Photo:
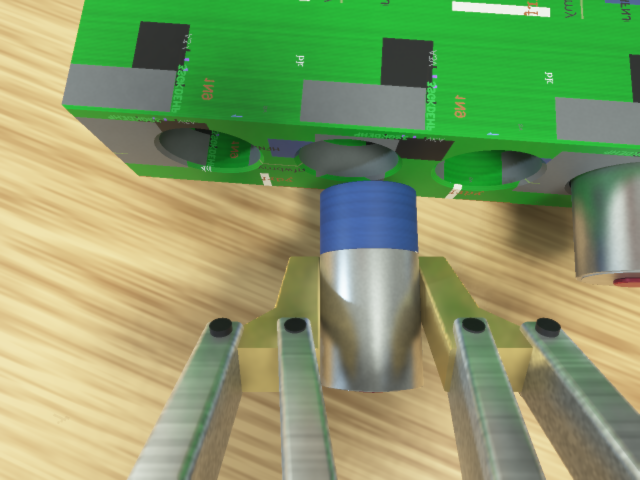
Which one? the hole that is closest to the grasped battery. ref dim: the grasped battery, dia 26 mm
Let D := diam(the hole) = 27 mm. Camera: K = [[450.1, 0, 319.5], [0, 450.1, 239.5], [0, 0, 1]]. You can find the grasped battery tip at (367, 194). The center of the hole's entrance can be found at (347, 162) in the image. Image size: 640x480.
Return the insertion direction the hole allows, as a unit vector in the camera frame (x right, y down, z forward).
[0.08, -0.97, 0.22]

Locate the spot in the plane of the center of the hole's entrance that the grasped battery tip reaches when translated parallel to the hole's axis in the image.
(368, 168)

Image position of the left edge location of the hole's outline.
(298, 160)

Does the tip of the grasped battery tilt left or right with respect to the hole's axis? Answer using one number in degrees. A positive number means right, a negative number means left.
-4

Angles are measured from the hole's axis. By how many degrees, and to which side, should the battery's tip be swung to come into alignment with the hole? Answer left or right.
4 degrees, right

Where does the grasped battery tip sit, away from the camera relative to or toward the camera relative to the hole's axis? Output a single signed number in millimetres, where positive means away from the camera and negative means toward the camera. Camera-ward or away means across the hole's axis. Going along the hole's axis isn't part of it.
3.1

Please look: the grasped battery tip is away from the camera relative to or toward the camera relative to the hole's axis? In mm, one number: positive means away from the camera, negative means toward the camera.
3.1

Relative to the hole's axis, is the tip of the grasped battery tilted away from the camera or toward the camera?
toward

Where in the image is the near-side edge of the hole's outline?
(347, 141)

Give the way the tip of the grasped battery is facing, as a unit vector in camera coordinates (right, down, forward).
[0.00, -0.98, 0.17]

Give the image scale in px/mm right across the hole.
3.7
